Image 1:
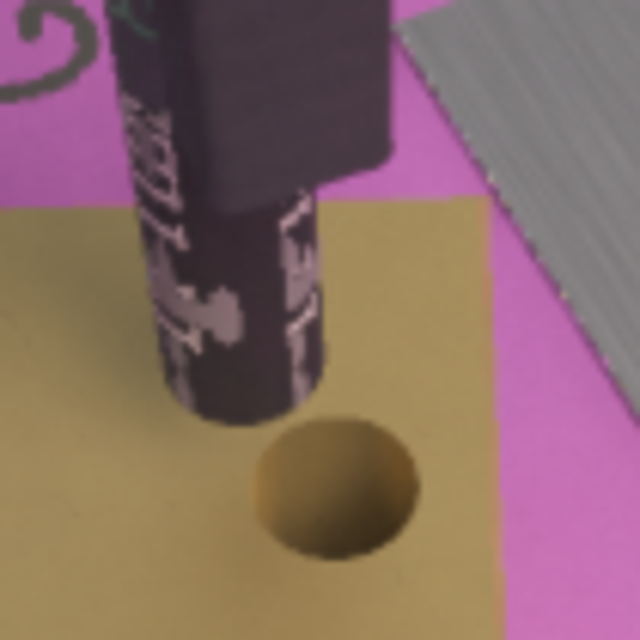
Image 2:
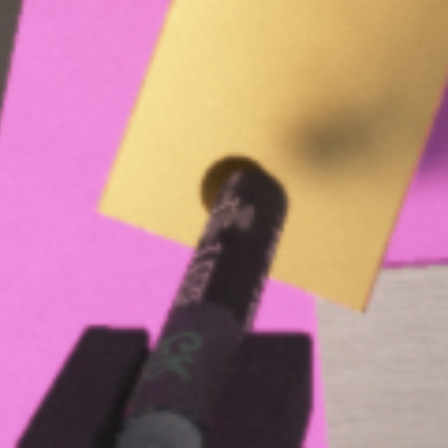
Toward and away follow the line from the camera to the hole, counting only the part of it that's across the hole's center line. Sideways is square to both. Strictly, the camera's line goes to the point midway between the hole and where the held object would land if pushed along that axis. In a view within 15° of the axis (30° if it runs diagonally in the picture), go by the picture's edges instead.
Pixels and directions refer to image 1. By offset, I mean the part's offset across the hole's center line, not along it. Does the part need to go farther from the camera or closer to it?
Closer to the camera, by 3.7 mm.

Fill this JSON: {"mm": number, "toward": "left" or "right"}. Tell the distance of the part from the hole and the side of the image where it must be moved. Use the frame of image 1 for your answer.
{"mm": 5.3, "toward": "right"}

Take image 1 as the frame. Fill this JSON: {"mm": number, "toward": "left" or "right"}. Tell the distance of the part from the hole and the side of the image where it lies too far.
{"mm": 5.3, "toward": "left"}

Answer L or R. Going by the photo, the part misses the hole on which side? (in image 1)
L
